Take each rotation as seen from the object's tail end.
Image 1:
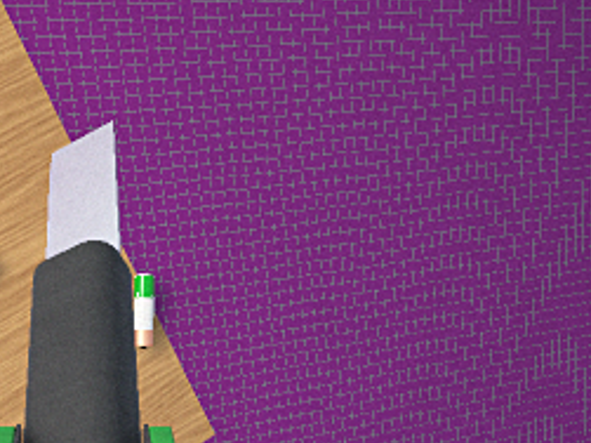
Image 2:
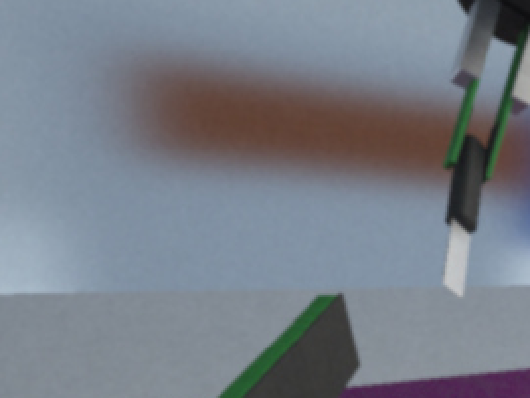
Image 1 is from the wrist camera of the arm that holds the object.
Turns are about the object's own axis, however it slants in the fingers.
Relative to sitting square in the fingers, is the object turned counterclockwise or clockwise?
counterclockwise
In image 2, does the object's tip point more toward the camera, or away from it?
toward
